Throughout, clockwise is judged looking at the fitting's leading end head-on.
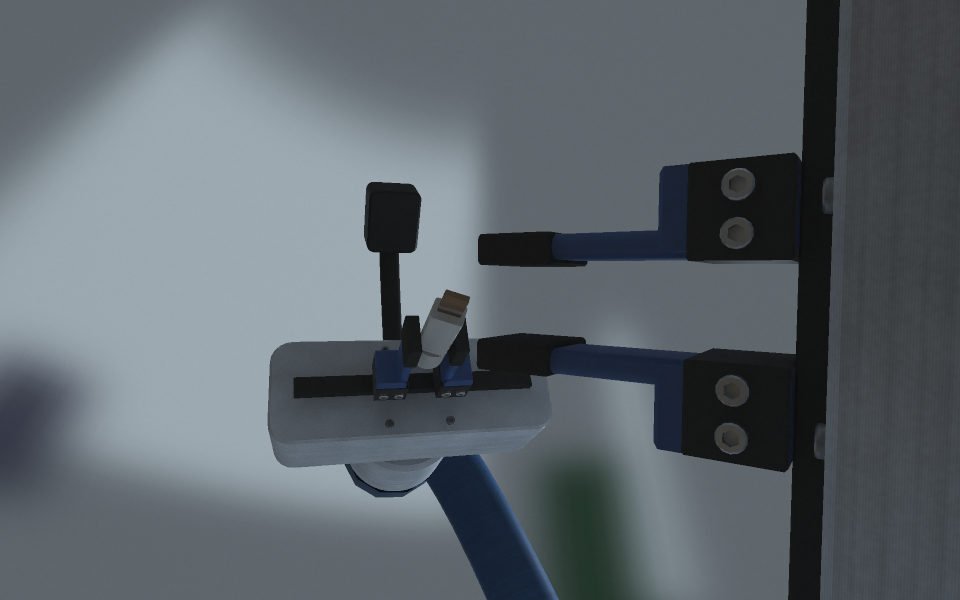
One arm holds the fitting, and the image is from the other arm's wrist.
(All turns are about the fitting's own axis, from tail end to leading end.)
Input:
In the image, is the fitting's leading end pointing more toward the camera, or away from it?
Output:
toward

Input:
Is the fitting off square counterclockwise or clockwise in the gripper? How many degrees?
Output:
clockwise, 19 degrees
